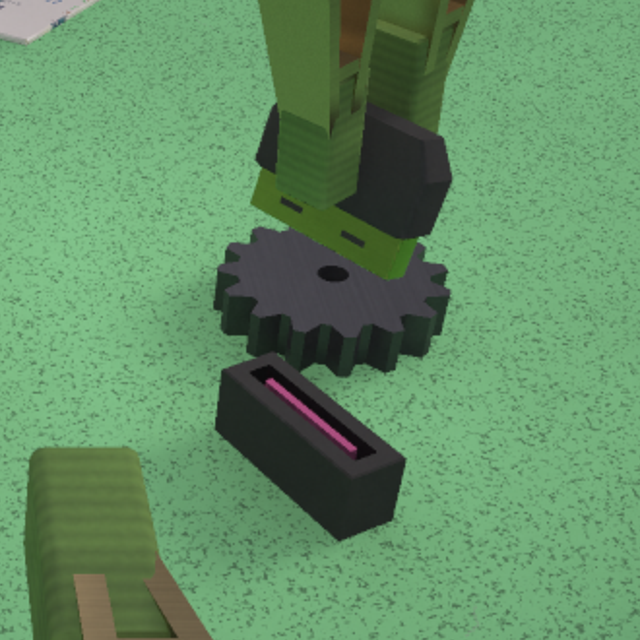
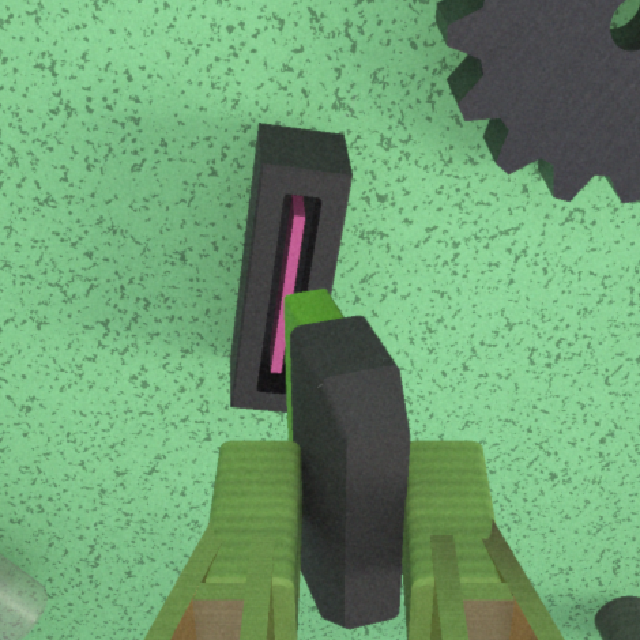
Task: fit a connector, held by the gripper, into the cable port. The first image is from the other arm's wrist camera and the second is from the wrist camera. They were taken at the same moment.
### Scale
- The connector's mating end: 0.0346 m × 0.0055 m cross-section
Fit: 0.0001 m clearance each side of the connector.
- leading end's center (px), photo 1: x=323, y=239
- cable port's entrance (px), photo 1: x=310, y=410
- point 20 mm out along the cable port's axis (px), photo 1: x=325, y=327
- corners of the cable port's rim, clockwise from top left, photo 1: x=247, y=371, x=270, y=364, x=378, y=452, x=354, y=461
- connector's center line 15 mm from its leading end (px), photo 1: x=351, y=164
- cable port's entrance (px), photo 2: x=287, y=300
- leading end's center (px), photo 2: x=307, y=409
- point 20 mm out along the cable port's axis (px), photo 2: x=293, y=369
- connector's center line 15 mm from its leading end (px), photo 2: x=345, y=481
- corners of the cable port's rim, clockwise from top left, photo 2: x=284, y=193, x=322, y=198, x=290, y=394, x=256, y=391
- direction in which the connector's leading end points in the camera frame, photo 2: [-0.32, -0.63, 0.71]
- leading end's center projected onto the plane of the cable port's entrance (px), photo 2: x=294, y=273
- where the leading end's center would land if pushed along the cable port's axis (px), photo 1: x=297, y=398

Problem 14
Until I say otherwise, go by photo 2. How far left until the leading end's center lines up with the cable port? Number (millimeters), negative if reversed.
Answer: 1

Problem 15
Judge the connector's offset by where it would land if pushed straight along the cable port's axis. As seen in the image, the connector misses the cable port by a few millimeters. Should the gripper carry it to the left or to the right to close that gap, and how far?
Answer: To the left, 1 mm

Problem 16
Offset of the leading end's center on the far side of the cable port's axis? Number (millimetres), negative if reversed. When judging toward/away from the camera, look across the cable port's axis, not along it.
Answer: -5

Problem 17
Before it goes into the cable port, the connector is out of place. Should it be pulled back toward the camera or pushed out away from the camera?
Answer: Pushed out

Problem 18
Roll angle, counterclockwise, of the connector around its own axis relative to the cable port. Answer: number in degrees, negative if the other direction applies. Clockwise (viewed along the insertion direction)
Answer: 9.6

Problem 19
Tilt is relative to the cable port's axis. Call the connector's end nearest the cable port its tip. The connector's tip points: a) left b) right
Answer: a

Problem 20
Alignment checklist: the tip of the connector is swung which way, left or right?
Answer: left

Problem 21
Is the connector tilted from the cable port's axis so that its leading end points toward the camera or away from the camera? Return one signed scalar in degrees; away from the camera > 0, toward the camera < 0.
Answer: -2.6

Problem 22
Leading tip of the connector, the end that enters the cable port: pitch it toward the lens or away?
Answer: Away

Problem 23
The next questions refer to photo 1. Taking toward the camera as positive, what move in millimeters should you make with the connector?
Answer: 4 mm

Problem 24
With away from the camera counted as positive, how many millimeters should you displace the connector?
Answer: -4 mm
